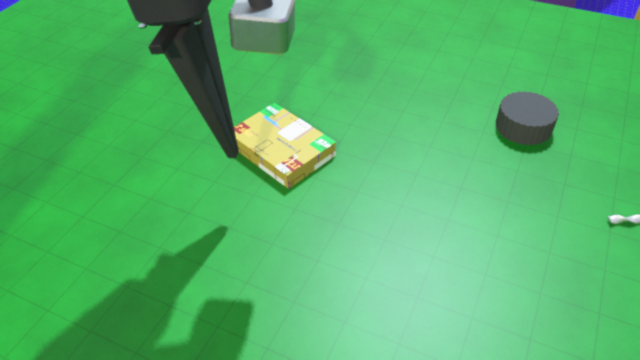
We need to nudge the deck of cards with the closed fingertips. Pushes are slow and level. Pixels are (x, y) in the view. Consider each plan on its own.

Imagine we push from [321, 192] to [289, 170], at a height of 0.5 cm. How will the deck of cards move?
It slides, and turns clockwise by about 10° (seen from above).

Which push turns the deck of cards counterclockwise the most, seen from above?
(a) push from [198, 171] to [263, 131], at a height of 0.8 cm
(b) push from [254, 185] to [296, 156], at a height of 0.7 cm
(b)

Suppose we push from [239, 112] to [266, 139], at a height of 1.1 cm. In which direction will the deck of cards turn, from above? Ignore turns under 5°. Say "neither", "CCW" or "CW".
CCW

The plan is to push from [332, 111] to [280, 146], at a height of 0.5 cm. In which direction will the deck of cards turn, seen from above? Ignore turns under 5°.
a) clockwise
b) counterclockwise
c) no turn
c

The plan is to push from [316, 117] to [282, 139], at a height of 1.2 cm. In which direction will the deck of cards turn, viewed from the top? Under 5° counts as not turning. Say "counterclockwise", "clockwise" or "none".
none

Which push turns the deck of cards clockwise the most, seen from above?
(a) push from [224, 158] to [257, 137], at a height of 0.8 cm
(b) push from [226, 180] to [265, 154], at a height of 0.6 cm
(a)

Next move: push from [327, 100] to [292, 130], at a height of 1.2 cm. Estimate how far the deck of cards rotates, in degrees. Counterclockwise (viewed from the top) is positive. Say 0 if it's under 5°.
0

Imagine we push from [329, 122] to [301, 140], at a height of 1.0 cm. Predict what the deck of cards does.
It slides, and turns clockwise by about 15° (seen from above).

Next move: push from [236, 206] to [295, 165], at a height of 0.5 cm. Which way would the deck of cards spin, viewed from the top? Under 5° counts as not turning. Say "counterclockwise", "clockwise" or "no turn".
counterclockwise

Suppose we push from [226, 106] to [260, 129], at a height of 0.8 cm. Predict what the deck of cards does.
It slides along with almost no turn.

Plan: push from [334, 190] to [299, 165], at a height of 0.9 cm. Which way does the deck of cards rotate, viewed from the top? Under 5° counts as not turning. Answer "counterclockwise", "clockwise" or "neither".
neither
